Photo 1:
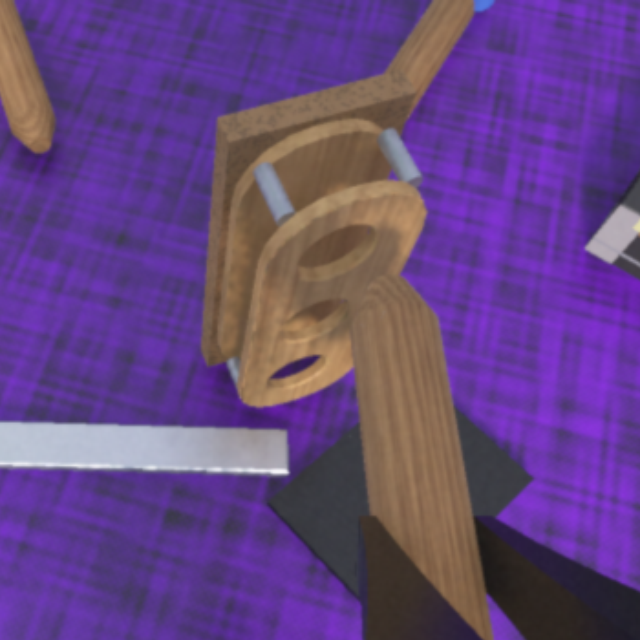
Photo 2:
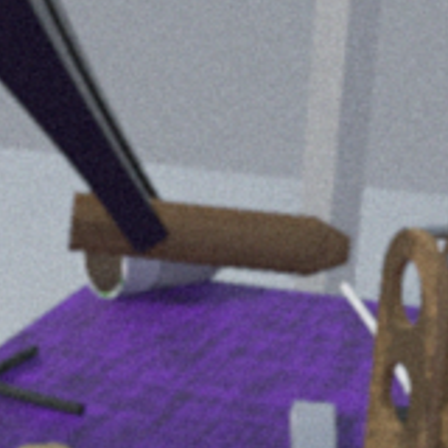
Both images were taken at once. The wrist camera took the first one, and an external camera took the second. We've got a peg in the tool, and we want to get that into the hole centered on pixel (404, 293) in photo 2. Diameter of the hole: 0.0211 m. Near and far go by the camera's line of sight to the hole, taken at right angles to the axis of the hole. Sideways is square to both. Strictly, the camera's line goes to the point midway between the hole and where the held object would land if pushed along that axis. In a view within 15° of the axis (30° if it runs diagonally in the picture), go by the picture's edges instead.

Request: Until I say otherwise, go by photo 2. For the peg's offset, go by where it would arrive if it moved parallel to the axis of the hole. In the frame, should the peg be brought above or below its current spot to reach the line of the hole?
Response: Below

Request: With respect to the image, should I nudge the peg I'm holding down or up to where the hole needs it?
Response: down

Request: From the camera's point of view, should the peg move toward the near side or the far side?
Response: Toward the far side.

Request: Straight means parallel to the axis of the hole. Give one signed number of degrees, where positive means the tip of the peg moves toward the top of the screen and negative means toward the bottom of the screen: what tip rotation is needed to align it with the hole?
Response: 8.8

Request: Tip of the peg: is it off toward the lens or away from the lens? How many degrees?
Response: Toward the lens, 17.4°

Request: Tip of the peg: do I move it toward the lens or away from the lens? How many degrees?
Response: Away from the lens, 17.4°

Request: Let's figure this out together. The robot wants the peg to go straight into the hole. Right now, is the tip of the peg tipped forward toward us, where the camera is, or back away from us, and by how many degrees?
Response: Forward toward us, 17.4 degrees.
